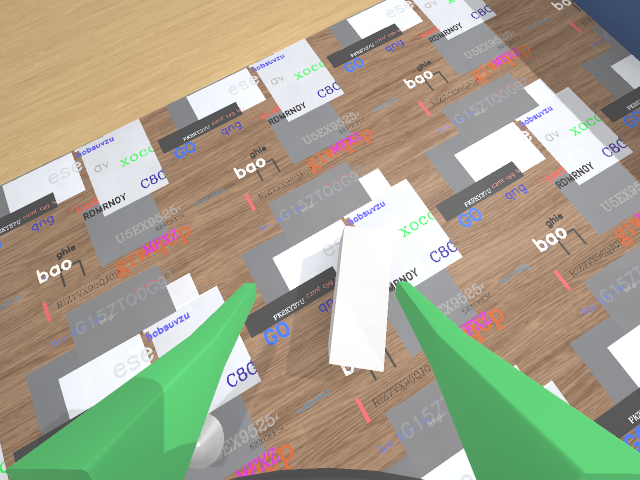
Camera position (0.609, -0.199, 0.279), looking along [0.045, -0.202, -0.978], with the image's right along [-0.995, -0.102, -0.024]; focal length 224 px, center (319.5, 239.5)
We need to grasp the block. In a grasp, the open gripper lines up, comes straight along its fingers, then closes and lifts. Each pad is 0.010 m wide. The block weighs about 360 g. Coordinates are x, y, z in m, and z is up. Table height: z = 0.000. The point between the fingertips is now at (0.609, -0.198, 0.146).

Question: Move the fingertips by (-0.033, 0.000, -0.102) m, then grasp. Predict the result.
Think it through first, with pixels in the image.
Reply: Open fingertips: (318, 291) and (398, 290)
Their height above the table: 0.044 m
Way in: clear.
The fingers overlap it by 0.033 m from their tips.
Width at the pads: 0.049 m
Once gripped, the pads press on it about 10° from head-on.
Weight: about 360 g
Center of mass: (357, 292)
The pads can hold that.
Answer: It's held firmly, and lifts cleanly.
